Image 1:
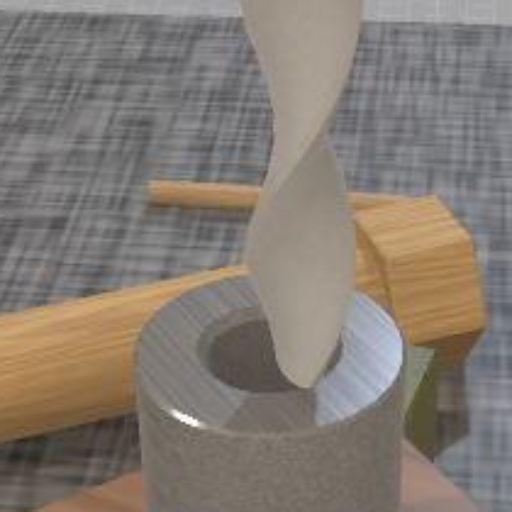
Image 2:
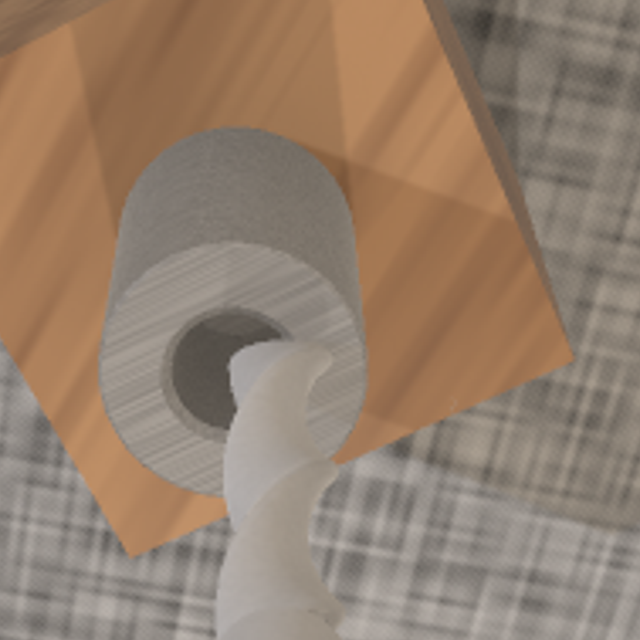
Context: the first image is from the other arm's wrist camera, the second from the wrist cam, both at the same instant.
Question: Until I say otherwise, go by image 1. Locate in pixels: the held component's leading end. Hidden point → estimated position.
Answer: (299, 355)

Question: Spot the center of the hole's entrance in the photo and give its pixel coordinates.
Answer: (269, 347)

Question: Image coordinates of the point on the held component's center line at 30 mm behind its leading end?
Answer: (300, 65)

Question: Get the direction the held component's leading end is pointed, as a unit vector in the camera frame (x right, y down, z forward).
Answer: [0.03, 0.81, 0.59]

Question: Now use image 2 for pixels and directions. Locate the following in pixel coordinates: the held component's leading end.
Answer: (281, 362)

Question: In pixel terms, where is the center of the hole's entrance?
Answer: (233, 376)

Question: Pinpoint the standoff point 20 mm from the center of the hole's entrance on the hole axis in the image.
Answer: (230, 464)

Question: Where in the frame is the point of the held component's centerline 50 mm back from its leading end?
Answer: (281, 611)

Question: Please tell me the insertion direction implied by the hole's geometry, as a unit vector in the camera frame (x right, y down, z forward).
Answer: [-0.01, -0.58, 0.81]

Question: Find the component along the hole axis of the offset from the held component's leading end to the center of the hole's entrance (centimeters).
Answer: 0.2 cm

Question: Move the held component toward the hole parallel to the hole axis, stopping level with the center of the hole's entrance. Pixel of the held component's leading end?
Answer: (280, 352)

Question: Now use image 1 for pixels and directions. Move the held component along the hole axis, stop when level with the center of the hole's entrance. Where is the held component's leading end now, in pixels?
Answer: (299, 375)

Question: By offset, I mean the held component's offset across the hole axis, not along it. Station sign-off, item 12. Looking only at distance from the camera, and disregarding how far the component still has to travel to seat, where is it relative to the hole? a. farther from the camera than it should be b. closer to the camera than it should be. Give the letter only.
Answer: b

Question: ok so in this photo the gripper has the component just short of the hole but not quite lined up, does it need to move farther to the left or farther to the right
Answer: farther to the left

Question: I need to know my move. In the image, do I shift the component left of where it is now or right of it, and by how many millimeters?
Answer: Left of it, 3 mm

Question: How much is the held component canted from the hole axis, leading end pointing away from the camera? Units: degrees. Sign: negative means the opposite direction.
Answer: 0

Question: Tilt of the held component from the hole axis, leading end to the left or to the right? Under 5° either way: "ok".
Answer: ok

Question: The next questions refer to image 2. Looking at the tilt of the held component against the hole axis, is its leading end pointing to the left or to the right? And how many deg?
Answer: 0°
